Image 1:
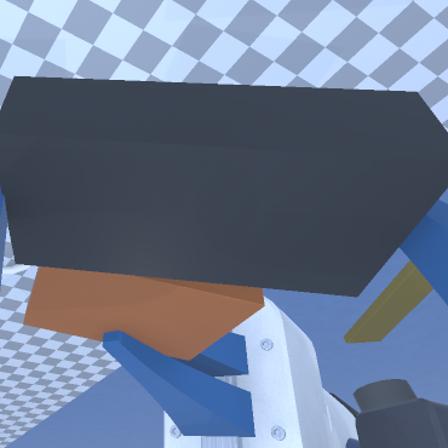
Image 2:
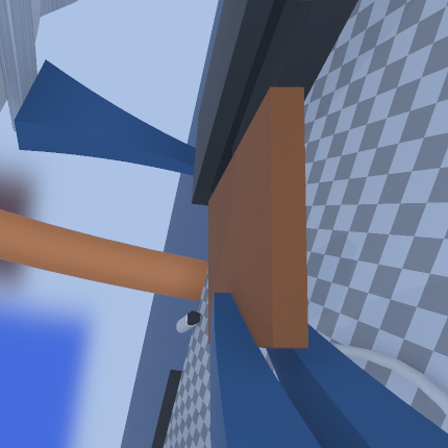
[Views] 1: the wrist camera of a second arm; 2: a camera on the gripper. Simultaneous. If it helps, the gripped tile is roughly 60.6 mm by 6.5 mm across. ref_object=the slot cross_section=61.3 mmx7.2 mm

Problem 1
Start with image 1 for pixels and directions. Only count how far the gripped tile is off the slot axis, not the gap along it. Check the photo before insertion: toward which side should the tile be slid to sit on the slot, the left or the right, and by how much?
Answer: The right, 3.2 mm
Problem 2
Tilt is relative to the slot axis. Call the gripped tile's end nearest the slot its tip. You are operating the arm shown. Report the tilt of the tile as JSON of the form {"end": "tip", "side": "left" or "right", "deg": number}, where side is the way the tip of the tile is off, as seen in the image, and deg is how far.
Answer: {"end": "tip", "side": "right", "deg": 14}
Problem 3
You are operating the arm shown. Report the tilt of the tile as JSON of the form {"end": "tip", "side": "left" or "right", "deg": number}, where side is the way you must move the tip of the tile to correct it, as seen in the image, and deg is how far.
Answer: {"end": "tip", "side": "left", "deg": 14}
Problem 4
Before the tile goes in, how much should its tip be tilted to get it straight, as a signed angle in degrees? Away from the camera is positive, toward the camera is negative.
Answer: +3°
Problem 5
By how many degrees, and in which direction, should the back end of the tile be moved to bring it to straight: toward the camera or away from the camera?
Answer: 3°, toward the camera
